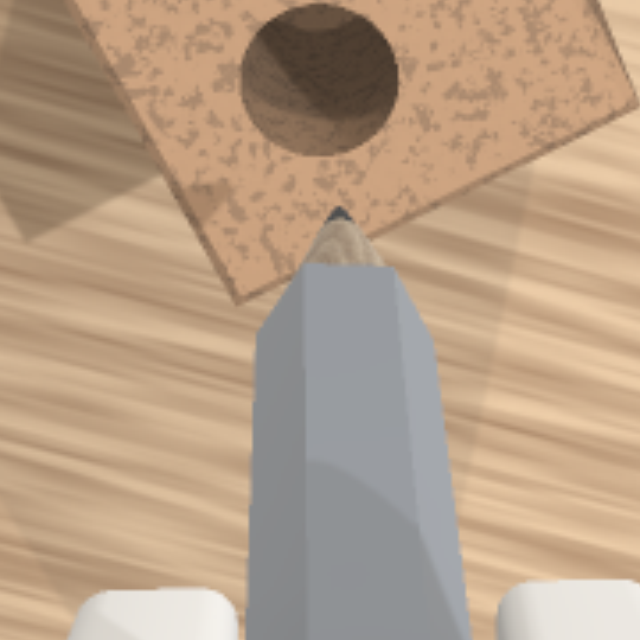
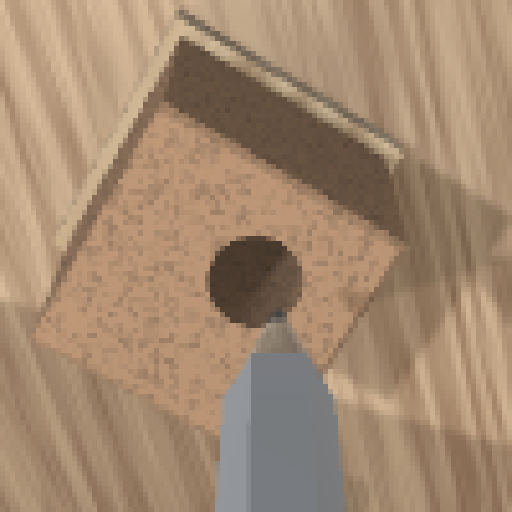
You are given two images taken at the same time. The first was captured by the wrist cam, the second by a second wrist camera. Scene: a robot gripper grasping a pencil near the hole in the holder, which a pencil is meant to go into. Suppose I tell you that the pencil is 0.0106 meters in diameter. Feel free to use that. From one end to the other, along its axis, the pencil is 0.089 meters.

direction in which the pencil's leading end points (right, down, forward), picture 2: [0.02, -0.45, 0.89]
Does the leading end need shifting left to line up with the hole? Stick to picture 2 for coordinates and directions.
yes
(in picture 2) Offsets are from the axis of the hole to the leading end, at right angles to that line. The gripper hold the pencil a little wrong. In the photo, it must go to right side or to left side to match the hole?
Left side
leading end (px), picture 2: (277, 314)
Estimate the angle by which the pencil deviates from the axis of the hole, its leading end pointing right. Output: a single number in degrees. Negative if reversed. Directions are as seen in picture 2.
0
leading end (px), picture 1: (339, 214)
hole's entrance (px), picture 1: (319, 80)
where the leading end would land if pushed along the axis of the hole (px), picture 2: (276, 258)
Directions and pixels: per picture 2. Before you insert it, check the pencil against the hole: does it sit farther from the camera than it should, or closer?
Closer
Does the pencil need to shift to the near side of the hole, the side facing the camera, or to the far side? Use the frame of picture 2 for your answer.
far
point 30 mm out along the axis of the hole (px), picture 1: (323, 211)
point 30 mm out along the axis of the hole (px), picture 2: (253, 377)
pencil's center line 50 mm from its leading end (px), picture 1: (354, 529)
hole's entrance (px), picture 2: (255, 281)
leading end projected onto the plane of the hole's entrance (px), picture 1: (335, 130)
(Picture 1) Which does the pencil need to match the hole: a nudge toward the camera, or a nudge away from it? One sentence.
It needs a nudge toward the camera.
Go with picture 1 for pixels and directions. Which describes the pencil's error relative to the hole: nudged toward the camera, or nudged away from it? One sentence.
It's nudged away from the camera.
